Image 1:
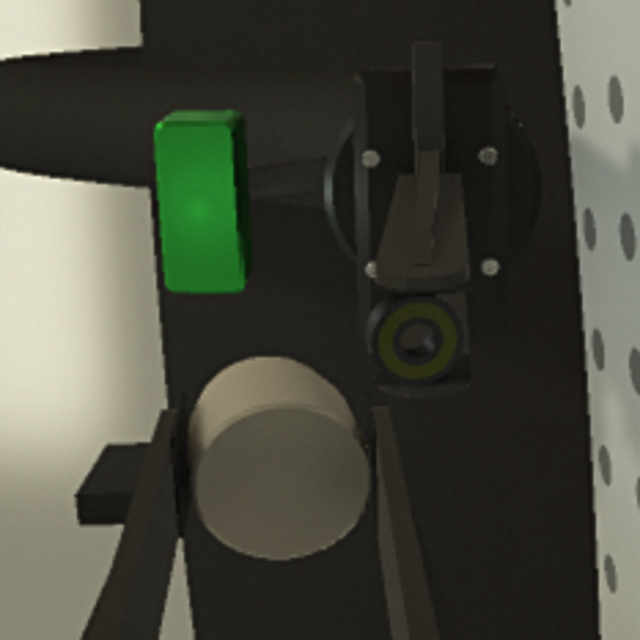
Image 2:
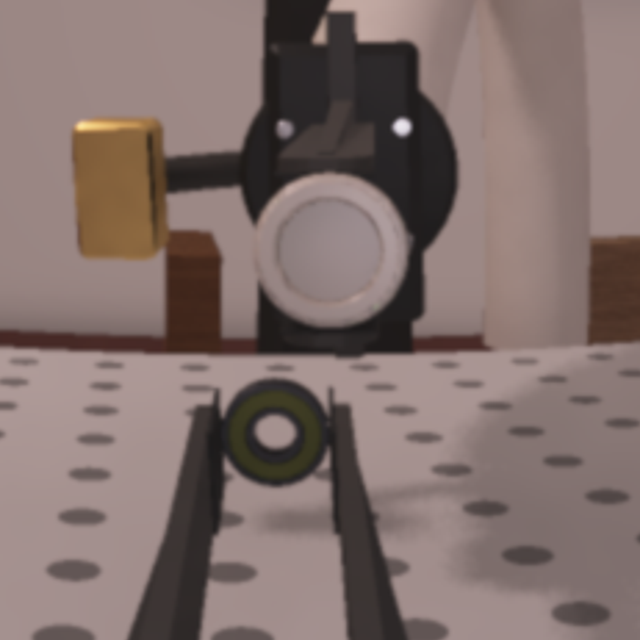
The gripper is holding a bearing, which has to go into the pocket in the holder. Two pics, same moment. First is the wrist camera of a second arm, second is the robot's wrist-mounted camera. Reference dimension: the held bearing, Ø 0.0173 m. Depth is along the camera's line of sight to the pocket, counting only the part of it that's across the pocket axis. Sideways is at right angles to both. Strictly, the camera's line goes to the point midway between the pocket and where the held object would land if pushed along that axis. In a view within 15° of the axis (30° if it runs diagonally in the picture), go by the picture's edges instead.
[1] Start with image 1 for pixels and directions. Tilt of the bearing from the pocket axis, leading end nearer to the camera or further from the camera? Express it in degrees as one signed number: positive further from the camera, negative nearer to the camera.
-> -3
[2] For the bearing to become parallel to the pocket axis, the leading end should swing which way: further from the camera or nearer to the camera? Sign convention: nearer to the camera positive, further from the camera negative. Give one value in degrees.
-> -3
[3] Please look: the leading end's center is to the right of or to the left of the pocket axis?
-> Right
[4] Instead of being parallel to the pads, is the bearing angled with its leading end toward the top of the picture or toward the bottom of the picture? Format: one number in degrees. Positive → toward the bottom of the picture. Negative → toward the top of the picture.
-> 0
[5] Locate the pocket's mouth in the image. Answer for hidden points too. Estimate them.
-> (266, 421)
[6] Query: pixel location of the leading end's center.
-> (417, 341)
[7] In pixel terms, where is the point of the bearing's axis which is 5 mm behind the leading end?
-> (411, 333)
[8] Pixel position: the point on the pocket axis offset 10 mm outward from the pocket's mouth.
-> (260, 399)
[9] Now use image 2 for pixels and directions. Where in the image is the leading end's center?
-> (276, 428)
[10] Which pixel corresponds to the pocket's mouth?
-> (328, 251)
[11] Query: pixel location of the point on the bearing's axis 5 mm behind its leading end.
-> (275, 434)
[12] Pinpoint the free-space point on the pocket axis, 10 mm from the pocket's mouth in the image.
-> (325, 253)
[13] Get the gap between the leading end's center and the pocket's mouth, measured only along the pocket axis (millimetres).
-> 10.9
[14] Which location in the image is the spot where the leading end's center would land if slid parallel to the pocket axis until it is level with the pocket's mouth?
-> (281, 417)
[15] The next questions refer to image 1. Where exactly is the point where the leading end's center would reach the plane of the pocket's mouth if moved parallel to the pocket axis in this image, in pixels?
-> (432, 362)
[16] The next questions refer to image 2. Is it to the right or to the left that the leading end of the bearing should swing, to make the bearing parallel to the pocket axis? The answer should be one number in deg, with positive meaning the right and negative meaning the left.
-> 4
